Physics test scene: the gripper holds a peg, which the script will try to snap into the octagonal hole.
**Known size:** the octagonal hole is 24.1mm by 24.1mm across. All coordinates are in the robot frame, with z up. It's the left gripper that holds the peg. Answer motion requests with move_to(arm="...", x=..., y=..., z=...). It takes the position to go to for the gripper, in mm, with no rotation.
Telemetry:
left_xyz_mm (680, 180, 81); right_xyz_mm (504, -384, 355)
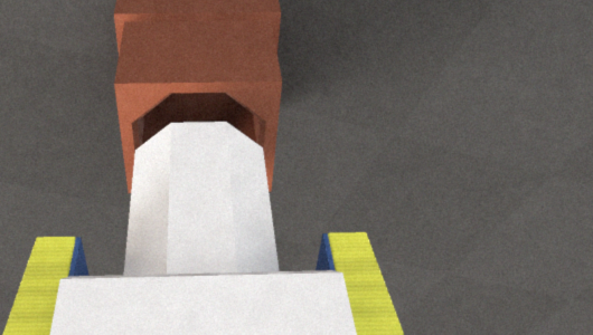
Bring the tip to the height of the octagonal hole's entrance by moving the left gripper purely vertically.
move_to(arm="left", x=680, y=180, z=74)

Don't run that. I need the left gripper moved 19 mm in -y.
move_to(arm="left", x=680, y=161, z=81)
